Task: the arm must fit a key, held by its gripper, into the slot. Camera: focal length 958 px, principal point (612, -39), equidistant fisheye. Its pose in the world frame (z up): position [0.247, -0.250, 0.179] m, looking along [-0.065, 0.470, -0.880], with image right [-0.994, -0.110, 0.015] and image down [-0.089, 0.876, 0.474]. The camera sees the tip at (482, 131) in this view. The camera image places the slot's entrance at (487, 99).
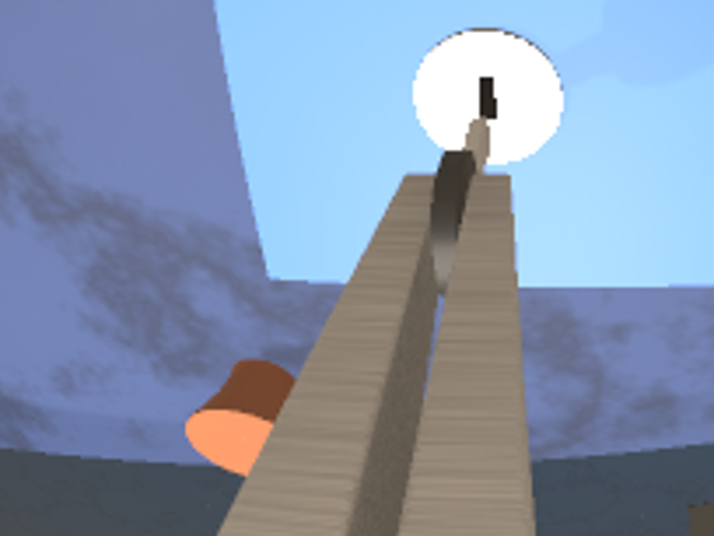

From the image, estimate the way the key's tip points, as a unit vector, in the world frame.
[-0.04, 0.18, -0.98]

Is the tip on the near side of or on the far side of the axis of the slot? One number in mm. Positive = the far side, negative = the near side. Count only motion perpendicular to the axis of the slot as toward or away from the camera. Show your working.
Tip at (482, 131), slot at (487, 99)
Gap along the axis ≈ 6.1 mm
Pushed straight in, it lands at (486, 115)
Its miss has a component of 15.2 px to the far side
Scale that way ≈ 4.86 px/mm
Offset = 15.2 / 4.86 = 3.1 mm
So: 3.1

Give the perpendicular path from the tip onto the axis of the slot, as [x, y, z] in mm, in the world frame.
[-0.1, -3.1, -0.5]

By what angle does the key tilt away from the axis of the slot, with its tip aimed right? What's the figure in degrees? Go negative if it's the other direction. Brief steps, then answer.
Tip at (482, 131)
30 mm back along its center line: (456, 225)
If it were straight, that would be at (461, 230)
The difference has a component of 5.6 px left
At about 6.78 px/mm, that's 5.6 / 6.78 = 0.8 mm
Its tail end leans asin(0.8 / 30) = 2° that way, so its tip points right
So: 2

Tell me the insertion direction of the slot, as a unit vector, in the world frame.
[-0.02, 0.16, -0.99]

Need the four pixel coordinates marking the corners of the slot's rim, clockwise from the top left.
(477, 77), (494, 77), (497, 121), (480, 121)

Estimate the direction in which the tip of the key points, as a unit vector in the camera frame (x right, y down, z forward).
[0.01, -0.30, 0.95]
